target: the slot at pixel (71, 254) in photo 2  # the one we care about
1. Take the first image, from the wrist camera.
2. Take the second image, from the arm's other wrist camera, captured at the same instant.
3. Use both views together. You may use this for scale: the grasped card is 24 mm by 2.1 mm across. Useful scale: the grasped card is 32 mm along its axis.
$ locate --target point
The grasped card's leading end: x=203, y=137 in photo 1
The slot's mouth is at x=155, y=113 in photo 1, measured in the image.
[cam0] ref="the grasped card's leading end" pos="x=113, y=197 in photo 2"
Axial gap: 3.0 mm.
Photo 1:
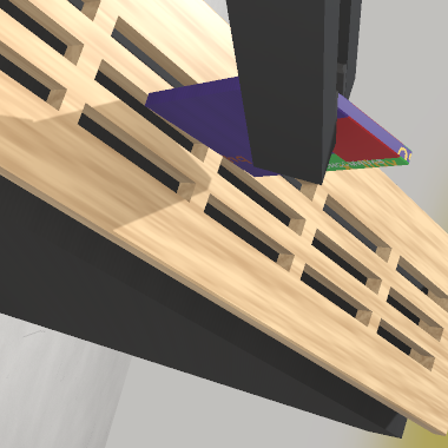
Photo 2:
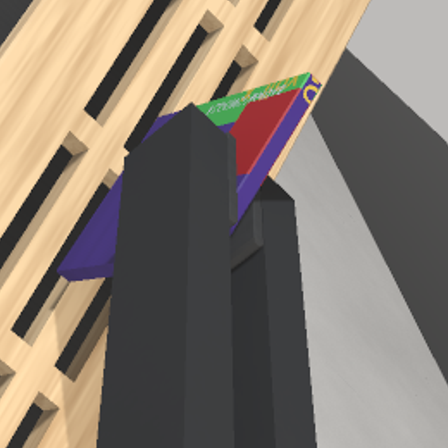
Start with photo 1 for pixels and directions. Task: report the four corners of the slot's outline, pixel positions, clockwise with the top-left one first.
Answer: x=102, y=58, x=210, y=143, x=203, y=162, x=94, y=79
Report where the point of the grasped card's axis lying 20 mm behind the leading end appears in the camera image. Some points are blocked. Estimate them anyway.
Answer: x=295, y=125
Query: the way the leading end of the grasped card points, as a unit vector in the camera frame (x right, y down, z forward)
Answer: [-0.69, -0.06, 0.72]
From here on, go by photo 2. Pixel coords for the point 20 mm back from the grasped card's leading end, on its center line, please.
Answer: x=201, y=178
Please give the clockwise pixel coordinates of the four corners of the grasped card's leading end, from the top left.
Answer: x=157, y=117, x=168, y=128, x=68, y=282, x=55, y=271
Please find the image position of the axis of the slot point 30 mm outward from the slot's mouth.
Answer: x=227, y=207
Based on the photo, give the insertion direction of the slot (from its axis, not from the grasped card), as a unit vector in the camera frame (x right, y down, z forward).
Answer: [-0.61, 0.18, 0.77]
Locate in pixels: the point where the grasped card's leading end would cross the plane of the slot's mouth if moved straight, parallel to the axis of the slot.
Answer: x=100, y=202
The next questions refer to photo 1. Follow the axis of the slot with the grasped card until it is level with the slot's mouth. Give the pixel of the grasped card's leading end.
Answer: x=189, y=137
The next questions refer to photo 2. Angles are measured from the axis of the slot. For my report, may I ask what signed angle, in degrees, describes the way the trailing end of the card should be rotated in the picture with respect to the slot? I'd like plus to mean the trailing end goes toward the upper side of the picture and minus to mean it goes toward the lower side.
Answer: +3°
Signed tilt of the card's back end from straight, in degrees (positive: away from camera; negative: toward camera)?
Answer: -7°
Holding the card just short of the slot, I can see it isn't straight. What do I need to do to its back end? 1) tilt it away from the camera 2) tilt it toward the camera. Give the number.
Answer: 1
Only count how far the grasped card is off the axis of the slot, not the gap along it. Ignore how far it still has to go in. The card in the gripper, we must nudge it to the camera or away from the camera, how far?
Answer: To the camera, 6.3 mm.
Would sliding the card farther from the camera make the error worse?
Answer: Yes
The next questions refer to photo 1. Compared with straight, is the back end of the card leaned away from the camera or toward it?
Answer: Toward the camera
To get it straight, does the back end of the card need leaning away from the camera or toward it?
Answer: Away from the camera
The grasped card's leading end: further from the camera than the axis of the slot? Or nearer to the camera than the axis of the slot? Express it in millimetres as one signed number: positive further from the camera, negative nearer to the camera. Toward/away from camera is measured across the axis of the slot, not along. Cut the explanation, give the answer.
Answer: 7.2
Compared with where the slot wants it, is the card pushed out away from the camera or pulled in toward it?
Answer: Pushed out
